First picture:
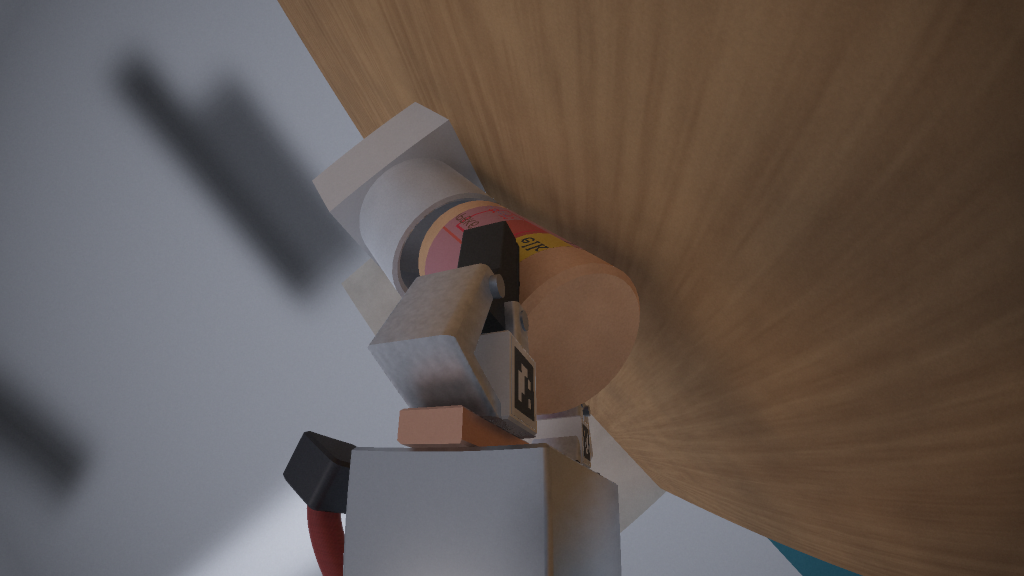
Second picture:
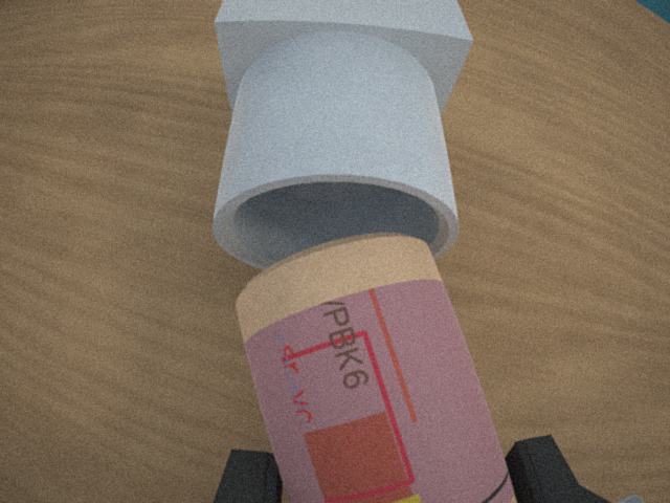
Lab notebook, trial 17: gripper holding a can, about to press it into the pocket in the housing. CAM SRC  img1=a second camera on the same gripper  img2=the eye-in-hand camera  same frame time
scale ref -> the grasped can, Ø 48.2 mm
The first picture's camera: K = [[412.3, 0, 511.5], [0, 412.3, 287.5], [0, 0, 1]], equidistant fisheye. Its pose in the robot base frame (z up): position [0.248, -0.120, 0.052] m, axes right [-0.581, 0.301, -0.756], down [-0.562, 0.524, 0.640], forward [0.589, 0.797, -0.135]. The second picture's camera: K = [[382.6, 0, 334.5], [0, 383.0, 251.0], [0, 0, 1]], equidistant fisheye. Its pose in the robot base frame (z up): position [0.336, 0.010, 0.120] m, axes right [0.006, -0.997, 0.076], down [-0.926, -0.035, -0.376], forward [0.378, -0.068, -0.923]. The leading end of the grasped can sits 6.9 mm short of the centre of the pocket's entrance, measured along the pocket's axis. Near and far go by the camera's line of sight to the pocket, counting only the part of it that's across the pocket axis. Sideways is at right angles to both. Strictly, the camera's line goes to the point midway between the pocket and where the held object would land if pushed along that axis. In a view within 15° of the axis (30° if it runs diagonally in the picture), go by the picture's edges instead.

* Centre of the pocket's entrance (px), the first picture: x=454, y=255
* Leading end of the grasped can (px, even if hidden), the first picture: x=472, y=256
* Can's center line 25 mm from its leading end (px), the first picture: x=498, y=278
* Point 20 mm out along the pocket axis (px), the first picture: x=479, y=280
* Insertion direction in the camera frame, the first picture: [-0.58, -0.56, 0.59]
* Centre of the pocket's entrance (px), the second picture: x=335, y=242
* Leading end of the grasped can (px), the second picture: x=332, y=277
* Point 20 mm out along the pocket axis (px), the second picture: x=335, y=326
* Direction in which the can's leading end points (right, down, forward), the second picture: [-0.29, -0.89, 0.36]
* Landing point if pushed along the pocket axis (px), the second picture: x=332, y=250
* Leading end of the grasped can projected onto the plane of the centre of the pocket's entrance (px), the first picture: x=464, y=247
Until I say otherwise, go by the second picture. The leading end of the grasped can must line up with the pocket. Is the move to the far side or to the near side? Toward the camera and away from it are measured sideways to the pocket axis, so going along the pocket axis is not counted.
Near side
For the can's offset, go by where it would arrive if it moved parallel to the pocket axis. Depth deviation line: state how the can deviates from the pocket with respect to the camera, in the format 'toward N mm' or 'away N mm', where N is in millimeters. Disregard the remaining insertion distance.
away 5.2 mm
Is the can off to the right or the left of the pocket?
It's off to the left.
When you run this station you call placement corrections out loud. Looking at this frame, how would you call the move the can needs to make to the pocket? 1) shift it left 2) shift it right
2
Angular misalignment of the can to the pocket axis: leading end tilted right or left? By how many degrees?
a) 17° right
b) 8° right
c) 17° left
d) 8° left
c
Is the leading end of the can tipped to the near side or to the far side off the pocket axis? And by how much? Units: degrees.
0°
